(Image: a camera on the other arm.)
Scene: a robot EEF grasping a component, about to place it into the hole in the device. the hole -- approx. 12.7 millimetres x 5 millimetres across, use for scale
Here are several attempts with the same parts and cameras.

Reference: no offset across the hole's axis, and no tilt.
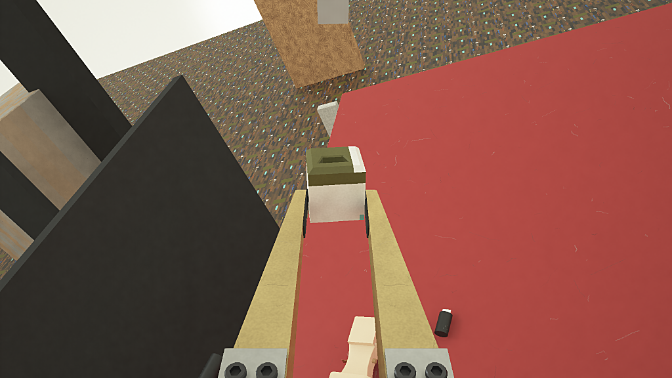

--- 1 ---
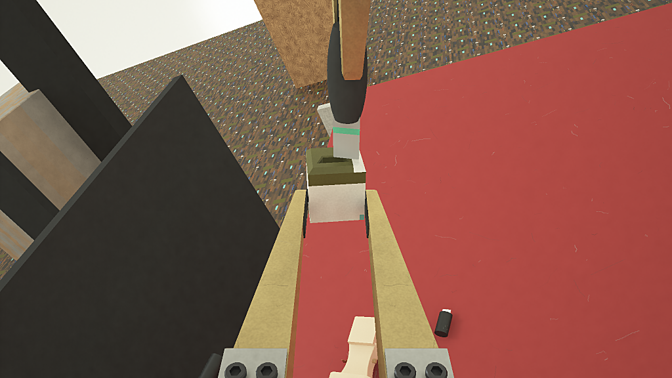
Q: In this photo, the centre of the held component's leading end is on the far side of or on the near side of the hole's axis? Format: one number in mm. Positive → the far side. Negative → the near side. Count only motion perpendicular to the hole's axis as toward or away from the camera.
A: 1.1
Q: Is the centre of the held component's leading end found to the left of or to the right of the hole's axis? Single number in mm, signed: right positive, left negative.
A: 5.6
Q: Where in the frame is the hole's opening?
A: (333, 158)
